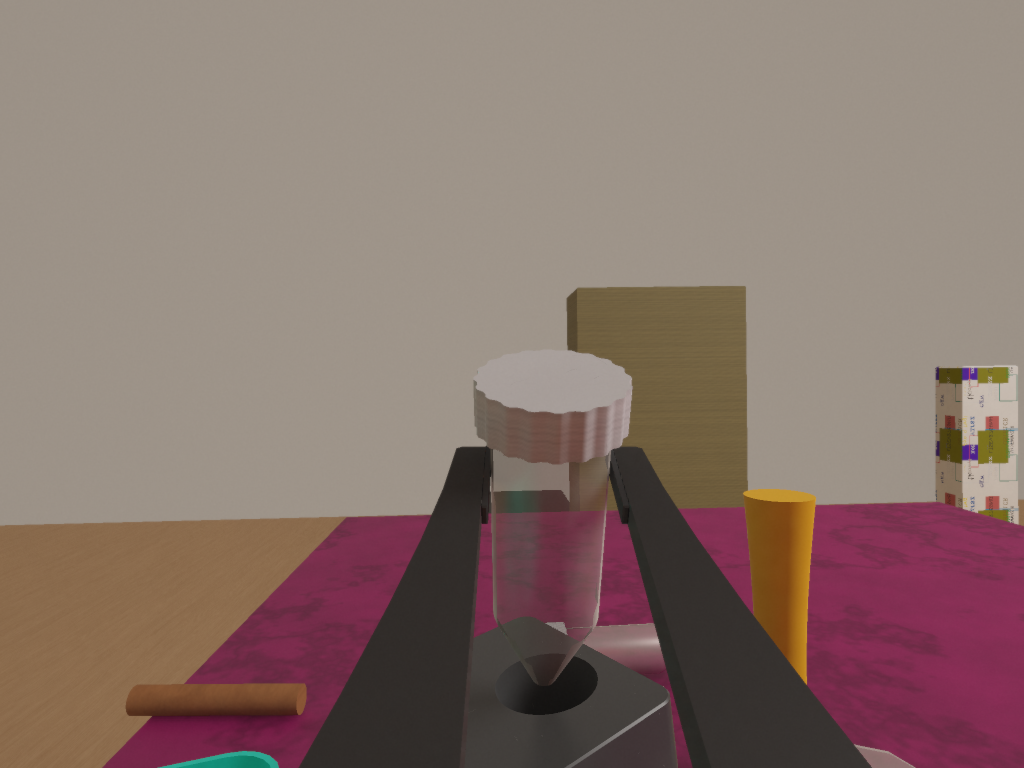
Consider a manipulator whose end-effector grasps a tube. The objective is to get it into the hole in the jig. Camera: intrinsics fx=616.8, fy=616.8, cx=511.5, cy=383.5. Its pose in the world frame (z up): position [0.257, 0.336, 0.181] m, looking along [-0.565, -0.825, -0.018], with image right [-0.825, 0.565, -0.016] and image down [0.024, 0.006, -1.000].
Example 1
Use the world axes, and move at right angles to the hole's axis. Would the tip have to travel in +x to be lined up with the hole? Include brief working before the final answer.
Move right ≈ 0.5 mm, along [-0.83, 0.55, 0.12]
Move away from the camera ≈ 5.4 mm, along [-0.55, -0.83, 0.08]
x: 0.5 × -0.83 + 5.4 × -0.55 = -3.4 mm
Answer: No

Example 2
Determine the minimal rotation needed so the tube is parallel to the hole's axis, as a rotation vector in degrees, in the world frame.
[19, -5, -3]

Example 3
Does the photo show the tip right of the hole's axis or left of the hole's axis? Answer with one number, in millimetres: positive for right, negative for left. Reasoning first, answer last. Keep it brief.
Tip at (543, 675), hole at (546, 681)
Gap along the axis ≈ 5.2 mm
Pushed straight in, it lands at (546, 693)
Its miss has a component of 1.6 px left
Scale that way ≈ 3.54 px/mm
Offset = 1.6 / 3.54 = 0.5 mm
Answer: -0.5

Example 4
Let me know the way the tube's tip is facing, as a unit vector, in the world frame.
[-0.21, -0.33, -0.92]

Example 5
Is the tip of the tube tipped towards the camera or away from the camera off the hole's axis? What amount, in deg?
Away, 19°

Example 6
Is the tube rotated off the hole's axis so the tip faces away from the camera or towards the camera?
Away

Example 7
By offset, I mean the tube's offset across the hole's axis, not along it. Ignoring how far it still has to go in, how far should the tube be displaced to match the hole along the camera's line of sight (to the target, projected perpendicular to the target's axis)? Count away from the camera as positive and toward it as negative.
+5.4 mm
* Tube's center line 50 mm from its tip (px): (548, 528)
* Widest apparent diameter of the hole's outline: 103 px
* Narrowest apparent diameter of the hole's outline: 60 px
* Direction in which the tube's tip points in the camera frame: [0.00, 0.91, 0.41]
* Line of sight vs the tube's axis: 41°
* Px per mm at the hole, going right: 3.5
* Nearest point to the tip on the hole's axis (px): (543, 664)
